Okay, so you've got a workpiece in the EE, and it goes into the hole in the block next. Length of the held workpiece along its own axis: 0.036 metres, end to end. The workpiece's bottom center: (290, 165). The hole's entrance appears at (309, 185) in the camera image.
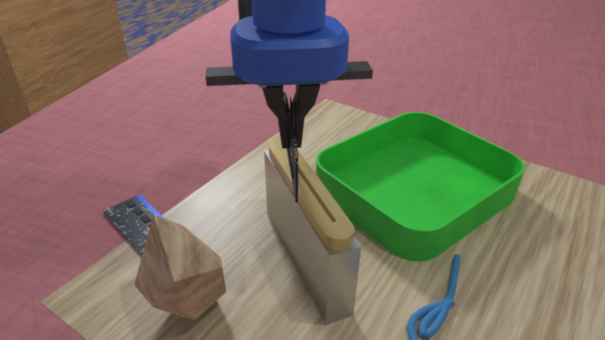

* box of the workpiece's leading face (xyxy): [284, 136, 297, 201]
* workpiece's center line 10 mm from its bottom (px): (290, 153)
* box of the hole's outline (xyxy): [287, 155, 335, 221]
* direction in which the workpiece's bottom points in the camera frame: [-0.01, 0.81, 0.58]
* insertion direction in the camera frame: [-0.01, 0.81, 0.58]
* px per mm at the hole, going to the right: 1.4
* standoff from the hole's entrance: 16.2 mm
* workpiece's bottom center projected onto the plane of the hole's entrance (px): (290, 184)
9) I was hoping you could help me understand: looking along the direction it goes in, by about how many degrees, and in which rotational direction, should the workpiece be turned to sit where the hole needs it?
15° counterclockwise
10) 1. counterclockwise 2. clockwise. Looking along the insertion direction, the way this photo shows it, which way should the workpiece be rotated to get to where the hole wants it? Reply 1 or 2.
1
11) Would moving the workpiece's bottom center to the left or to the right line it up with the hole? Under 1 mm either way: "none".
right
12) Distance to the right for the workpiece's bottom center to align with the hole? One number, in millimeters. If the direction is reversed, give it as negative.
+13.4
